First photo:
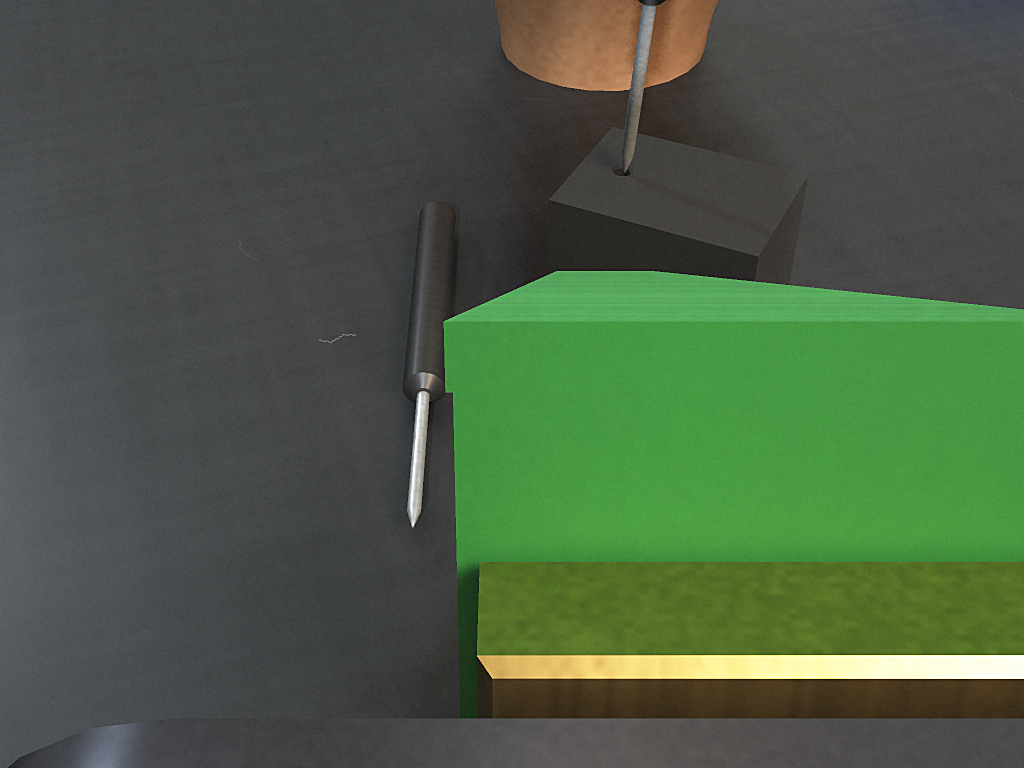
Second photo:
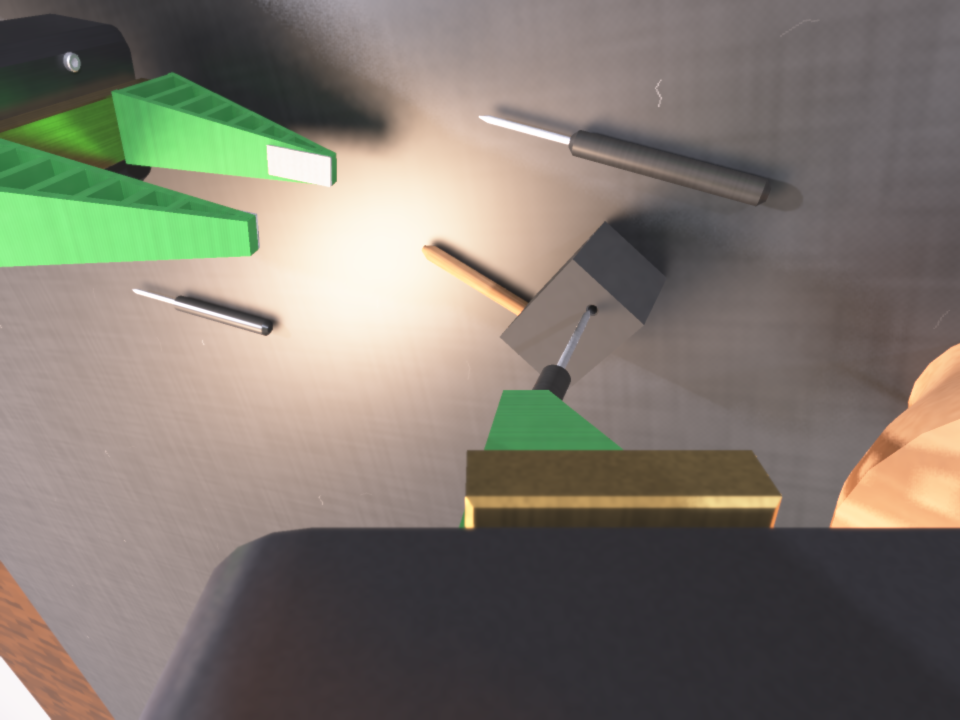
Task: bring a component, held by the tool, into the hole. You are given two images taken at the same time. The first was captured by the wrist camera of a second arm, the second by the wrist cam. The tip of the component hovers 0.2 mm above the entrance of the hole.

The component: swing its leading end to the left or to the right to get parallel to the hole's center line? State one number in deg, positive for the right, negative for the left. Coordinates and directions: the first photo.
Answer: 4
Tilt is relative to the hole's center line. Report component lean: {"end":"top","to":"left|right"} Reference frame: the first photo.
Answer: {"end":"top","to":"right"}
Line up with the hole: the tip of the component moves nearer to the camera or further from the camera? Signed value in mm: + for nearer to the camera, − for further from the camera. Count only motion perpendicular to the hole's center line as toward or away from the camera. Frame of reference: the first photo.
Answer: -1
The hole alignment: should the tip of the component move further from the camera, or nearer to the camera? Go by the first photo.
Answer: further
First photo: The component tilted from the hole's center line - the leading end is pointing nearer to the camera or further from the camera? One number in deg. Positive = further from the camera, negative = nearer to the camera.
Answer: -3
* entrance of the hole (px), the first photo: (622, 170)
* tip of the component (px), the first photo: (624, 172)
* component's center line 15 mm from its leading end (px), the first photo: (637, 84)
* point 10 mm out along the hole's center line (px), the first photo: (625, 114)
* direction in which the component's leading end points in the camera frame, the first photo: [-0.07, 0.78, 0.62]
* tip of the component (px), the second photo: (589, 310)
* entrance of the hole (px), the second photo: (592, 310)
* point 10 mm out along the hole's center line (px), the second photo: (581, 327)
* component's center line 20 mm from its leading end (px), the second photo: (567, 353)
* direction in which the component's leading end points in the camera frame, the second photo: [0.38, -0.57, 0.73]
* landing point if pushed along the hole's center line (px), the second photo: (589, 310)
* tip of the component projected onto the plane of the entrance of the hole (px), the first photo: (624, 173)
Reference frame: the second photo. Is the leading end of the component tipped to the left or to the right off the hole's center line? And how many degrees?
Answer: 2 deg left
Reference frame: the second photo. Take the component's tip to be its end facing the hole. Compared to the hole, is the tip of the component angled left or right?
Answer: Left.
